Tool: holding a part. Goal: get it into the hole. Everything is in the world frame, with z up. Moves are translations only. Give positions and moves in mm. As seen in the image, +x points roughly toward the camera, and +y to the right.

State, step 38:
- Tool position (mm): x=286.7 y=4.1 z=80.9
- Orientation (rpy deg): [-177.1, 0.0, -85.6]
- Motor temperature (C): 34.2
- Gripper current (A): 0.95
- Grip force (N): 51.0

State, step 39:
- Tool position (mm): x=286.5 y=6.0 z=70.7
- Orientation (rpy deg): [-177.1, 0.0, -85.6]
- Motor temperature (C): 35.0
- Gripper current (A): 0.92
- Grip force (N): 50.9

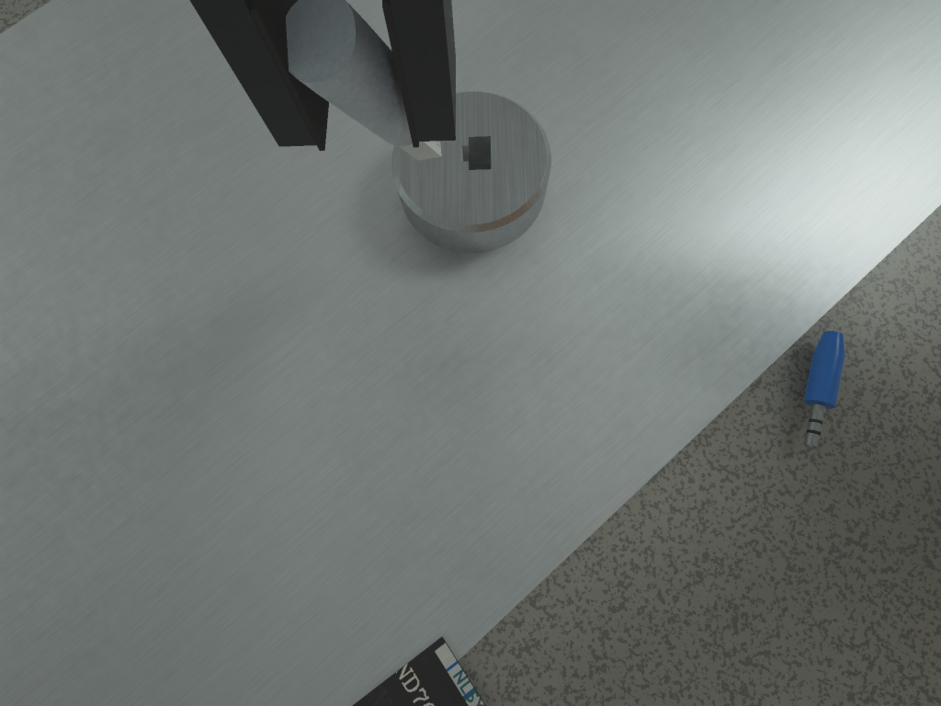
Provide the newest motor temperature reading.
35.0 C
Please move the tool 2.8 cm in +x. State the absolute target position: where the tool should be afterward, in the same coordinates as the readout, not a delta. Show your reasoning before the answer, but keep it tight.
Now at x=286.5 y=6.0 z=70.7
Move by x=28.0 y=0.0 z=0.0
x: 286.5 + 28.0 = 314.5
y: 6.0 + 0.0 = 6.0
z: 70.7 + 0.0 = 70.7
Final answer: x=314.5 y=6.0 z=70.7
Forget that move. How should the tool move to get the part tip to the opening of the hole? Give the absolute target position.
x=269.8 y=18.0 z=41.0
